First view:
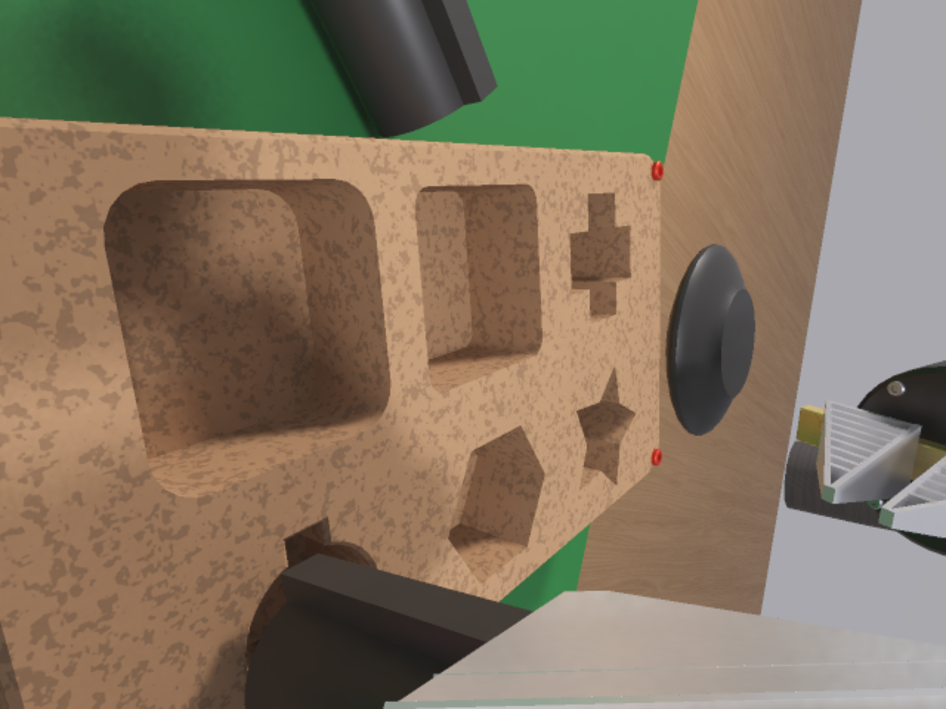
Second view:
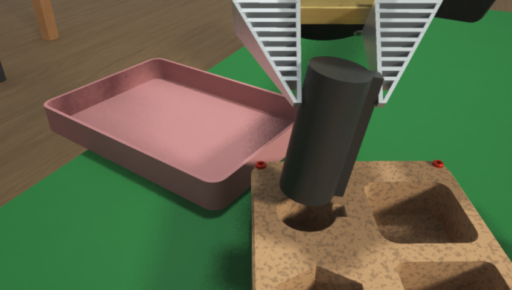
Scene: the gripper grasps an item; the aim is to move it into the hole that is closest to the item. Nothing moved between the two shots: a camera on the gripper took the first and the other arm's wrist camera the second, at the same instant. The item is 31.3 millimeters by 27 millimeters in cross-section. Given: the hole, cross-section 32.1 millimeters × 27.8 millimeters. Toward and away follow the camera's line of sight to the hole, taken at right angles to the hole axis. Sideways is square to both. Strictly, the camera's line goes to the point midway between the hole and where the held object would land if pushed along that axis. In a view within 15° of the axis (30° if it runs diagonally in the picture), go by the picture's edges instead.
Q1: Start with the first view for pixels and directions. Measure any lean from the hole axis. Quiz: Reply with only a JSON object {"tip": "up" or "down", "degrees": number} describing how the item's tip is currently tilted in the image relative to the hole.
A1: {"tip": "down", "degrees": 5}

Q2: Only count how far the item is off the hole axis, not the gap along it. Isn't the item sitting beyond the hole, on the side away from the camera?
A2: No

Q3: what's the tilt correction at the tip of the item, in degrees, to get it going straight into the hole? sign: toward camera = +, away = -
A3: +8°

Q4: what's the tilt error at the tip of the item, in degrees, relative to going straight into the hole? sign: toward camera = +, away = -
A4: -8°

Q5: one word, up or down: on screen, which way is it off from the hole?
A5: down

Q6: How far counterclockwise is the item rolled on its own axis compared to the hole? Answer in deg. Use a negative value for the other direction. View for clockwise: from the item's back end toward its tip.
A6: -1

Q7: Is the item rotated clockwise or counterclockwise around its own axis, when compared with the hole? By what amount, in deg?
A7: clockwise, 1°
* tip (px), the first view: (323, 666)
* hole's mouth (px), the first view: (319, 623)
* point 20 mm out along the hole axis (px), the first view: (396, 670)
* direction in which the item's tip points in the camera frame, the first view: [-0.74, 0.06, 0.66]
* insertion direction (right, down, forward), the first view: [-0.77, -0.10, 0.63]
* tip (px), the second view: (306, 187)
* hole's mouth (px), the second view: (306, 210)
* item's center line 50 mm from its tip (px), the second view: (332, 95)
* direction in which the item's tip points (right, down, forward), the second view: [-0.17, 0.84, 0.52]
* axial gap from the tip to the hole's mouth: 9.2 mm
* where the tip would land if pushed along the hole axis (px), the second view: (305, 202)
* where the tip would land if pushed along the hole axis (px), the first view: (290, 643)

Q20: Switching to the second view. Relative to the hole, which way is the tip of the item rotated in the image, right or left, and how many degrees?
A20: Left, 9 degrees
